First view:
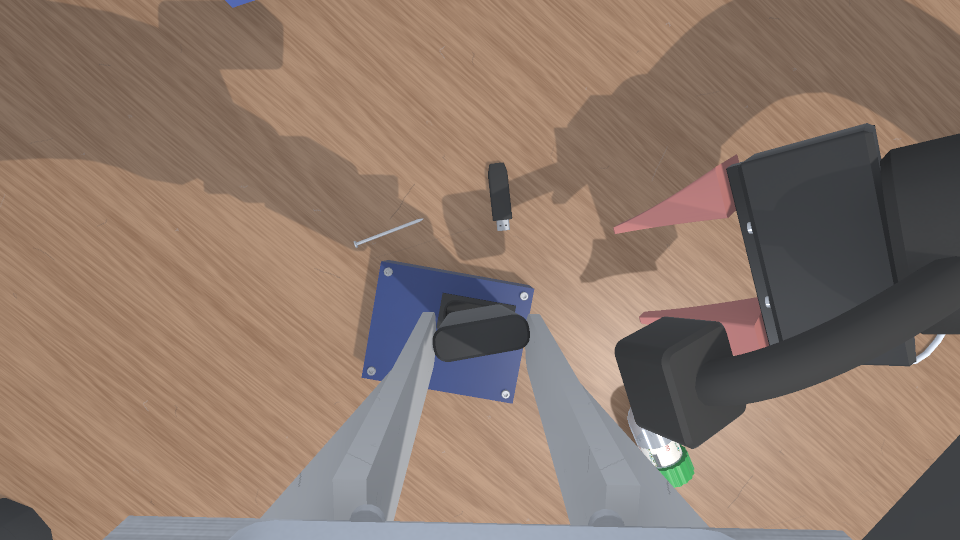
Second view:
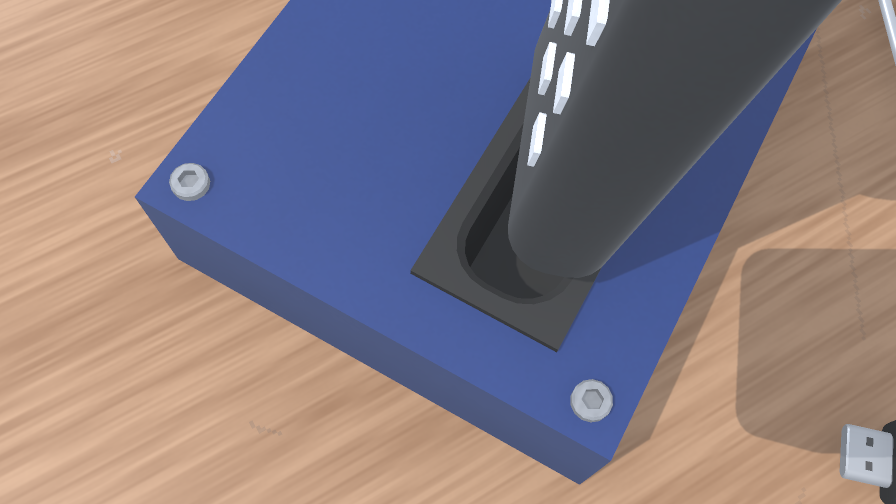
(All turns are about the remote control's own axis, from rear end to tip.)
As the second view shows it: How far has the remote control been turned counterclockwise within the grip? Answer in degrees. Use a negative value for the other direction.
+11
